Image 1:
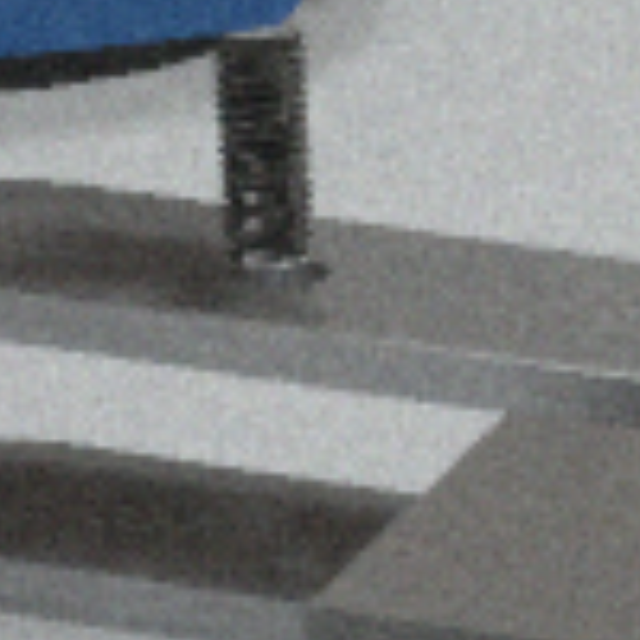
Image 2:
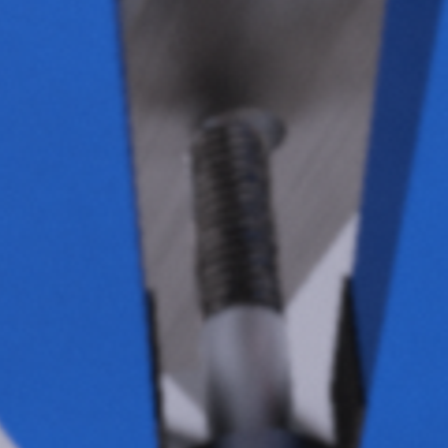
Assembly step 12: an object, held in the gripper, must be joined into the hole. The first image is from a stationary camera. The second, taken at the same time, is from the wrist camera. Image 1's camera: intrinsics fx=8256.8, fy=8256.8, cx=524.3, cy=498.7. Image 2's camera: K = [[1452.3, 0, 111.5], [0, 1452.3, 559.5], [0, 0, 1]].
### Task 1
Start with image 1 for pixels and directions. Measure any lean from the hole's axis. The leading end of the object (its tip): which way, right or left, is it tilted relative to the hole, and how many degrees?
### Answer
Right, 5°
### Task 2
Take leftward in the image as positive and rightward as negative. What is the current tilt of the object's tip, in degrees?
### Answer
-5°
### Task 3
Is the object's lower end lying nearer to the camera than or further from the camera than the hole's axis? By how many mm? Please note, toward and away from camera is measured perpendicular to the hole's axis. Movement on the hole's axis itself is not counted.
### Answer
1 mm nearer
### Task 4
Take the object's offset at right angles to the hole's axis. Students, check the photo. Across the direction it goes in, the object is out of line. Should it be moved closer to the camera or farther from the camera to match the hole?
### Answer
Farther
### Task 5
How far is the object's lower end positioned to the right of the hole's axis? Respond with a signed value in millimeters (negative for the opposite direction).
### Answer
-1
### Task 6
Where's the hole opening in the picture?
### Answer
(279, 270)
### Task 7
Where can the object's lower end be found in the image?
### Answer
(270, 256)
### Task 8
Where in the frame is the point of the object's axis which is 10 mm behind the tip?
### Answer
(264, 143)
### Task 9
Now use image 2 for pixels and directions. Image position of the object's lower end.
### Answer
(226, 148)
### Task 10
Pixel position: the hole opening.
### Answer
(241, 136)
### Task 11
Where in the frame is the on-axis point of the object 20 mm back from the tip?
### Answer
(242, 328)
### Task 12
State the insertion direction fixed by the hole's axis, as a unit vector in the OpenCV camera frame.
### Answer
[-0.05, -0.95, 0.32]
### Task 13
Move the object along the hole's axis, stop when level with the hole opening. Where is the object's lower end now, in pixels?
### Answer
(225, 133)
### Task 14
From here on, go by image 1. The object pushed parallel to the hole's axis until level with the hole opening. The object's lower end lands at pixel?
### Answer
(270, 275)
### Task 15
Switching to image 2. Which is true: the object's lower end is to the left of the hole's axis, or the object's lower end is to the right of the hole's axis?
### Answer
Left
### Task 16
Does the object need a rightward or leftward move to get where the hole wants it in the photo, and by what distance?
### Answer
Rightward, 1 mm
